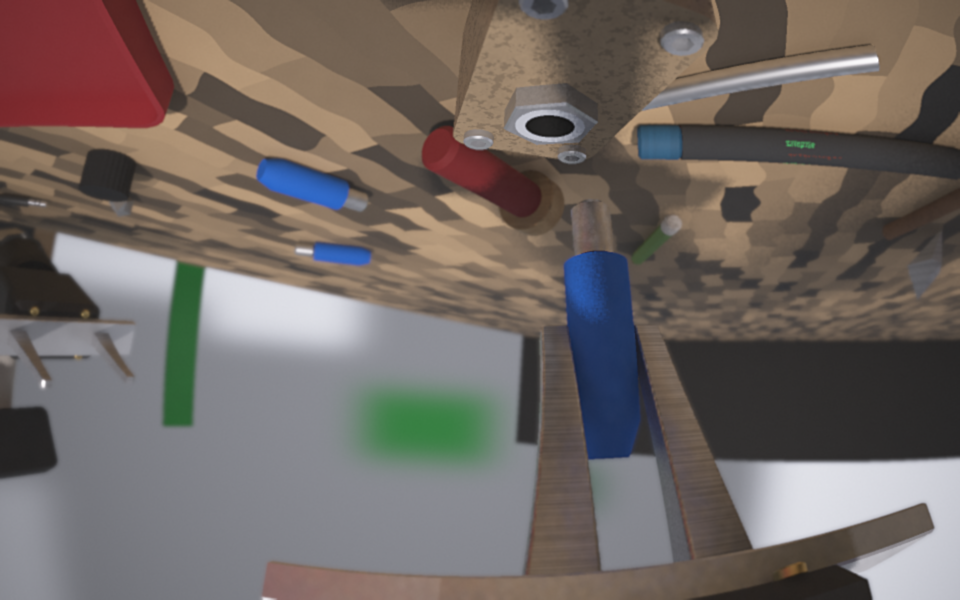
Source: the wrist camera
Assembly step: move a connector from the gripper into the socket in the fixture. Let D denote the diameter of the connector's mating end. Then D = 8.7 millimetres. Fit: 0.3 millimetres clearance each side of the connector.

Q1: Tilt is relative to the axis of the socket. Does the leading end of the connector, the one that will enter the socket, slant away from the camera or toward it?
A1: away
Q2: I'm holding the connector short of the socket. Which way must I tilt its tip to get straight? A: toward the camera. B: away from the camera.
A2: A
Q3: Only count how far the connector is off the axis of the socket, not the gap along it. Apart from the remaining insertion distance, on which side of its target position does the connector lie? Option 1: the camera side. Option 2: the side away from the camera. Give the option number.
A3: 2
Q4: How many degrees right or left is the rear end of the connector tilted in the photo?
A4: 5° right.
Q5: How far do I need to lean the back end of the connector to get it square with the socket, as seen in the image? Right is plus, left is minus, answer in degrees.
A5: -5°
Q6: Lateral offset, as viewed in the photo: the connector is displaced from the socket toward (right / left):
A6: Right
